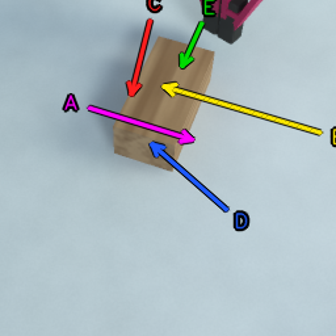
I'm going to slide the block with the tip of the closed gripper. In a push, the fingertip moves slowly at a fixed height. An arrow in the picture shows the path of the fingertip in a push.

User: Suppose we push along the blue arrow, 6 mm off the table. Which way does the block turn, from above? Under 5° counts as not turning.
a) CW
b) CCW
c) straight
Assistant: a
